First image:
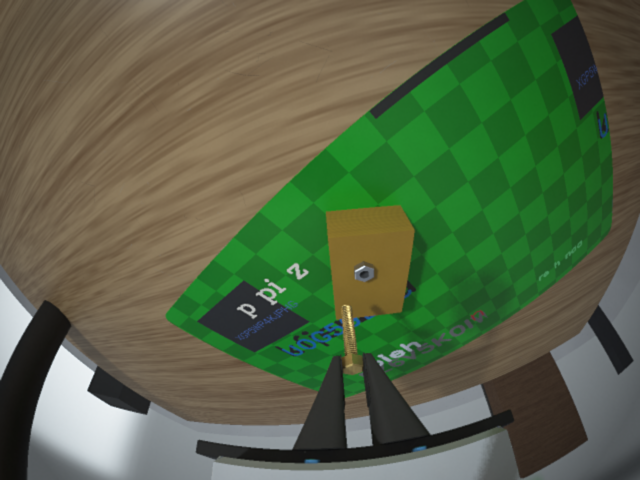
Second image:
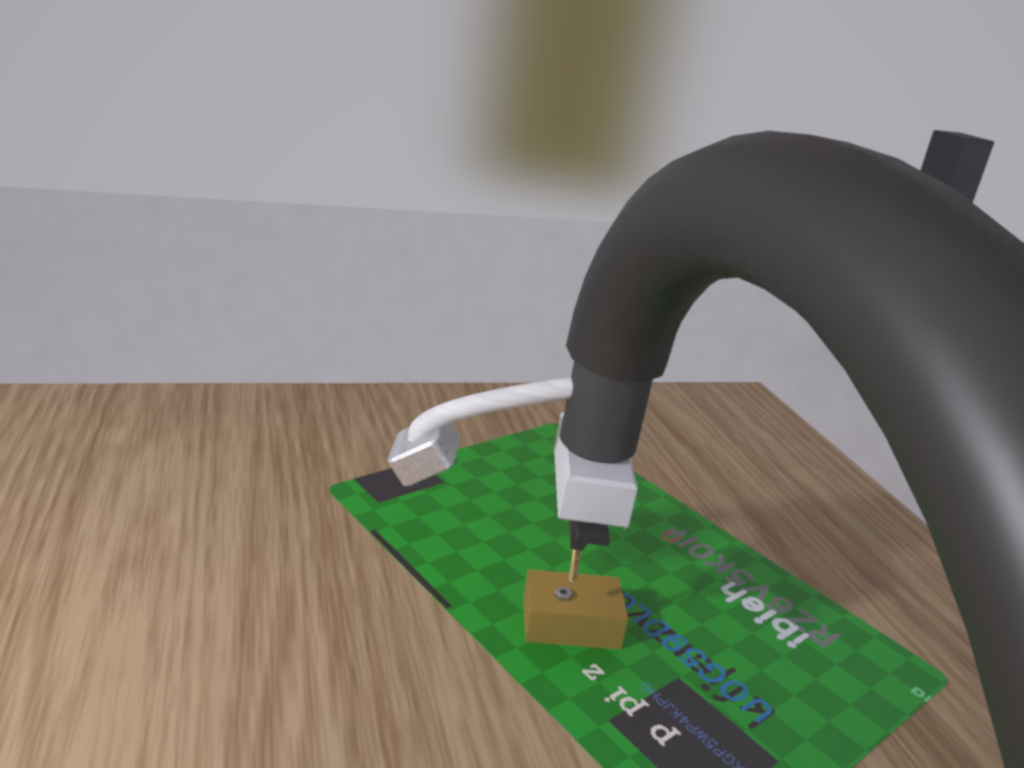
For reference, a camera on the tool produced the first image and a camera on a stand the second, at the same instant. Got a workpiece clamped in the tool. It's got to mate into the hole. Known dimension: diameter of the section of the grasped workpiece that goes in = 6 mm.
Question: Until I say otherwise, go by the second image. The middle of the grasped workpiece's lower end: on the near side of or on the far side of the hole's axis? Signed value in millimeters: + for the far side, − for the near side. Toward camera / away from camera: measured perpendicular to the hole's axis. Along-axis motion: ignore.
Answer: -12.3
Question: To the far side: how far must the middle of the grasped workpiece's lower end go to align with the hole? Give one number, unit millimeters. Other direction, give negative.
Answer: 12.3
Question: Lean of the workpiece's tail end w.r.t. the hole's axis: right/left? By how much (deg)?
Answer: 2° left
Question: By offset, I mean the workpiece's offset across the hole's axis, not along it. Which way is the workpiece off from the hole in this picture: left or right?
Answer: right
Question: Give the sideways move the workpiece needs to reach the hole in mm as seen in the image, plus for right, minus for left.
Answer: -5.0 mm
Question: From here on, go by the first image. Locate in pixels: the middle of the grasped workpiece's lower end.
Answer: (346, 307)
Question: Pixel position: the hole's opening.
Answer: (364, 274)
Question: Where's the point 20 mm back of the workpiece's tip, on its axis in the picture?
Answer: (349, 337)
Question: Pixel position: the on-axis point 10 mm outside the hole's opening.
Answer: (367, 286)
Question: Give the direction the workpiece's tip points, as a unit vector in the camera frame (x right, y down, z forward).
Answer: [0.00, -0.54, 0.84]
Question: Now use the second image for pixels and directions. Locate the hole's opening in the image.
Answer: (563, 591)
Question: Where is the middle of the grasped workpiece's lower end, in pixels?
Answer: (572, 579)
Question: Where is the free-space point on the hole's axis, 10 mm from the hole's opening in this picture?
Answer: (565, 581)
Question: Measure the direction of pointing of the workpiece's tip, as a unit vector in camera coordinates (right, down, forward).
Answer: [-0.08, 0.90, 0.44]
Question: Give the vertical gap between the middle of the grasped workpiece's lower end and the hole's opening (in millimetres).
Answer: 22.1
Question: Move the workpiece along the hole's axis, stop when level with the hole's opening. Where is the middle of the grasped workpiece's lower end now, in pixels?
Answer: (568, 603)
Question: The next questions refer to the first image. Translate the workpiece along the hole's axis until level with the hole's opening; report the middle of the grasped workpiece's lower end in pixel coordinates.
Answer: (343, 279)
